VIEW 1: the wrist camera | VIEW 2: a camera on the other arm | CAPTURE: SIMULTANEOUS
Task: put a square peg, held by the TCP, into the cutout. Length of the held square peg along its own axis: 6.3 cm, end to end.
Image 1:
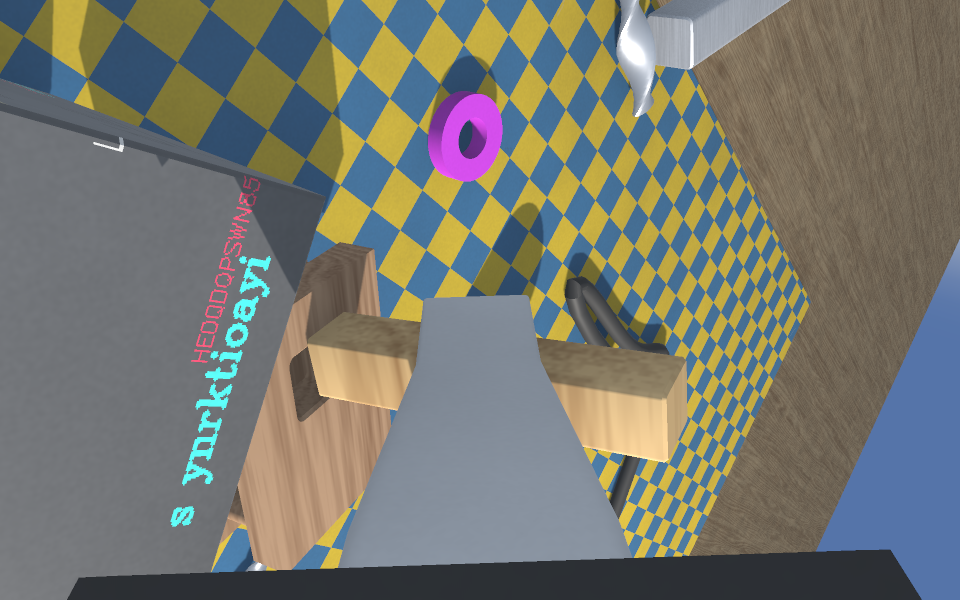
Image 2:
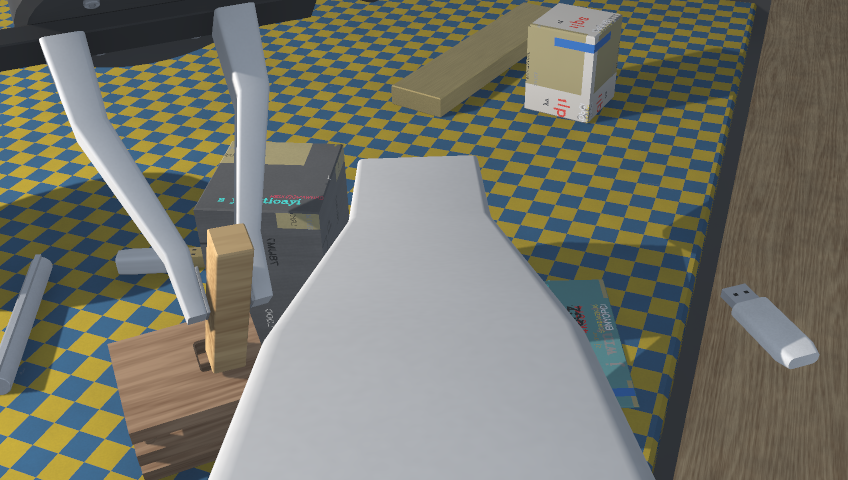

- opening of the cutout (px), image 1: (317, 374)
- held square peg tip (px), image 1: (330, 353)
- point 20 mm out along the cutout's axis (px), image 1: (413, 401)
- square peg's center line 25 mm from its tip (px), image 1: (451, 372)
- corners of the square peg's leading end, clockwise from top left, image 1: (306, 340), (342, 313), (353, 364), (318, 393)
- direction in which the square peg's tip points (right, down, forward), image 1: [-0.88, -0.10, 0.46]
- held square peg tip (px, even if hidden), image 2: (225, 357)
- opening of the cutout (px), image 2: (215, 352)
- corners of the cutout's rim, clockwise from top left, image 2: (193, 343), (227, 333), (237, 361), (202, 371)
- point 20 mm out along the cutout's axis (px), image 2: (210, 320)
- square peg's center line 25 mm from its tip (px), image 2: (227, 314)
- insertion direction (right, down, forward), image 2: [-0.09, 0.64, 0.76]
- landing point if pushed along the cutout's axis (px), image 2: (225, 358)
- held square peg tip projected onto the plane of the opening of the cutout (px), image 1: (327, 352)

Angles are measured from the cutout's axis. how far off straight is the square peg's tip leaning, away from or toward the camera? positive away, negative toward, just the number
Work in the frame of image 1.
+4.0°

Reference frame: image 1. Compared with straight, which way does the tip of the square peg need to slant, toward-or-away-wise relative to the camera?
Toward the camera

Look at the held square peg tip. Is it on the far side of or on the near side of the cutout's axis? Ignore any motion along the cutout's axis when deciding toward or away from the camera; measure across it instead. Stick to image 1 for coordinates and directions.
far side

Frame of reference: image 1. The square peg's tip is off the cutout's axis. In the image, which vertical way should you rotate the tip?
Up

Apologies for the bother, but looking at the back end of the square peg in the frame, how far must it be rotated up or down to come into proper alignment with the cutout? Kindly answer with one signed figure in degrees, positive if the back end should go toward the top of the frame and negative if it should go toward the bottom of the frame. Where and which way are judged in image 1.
-4.4°

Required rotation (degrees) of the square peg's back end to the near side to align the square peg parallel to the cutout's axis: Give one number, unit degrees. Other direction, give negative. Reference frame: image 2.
1.1
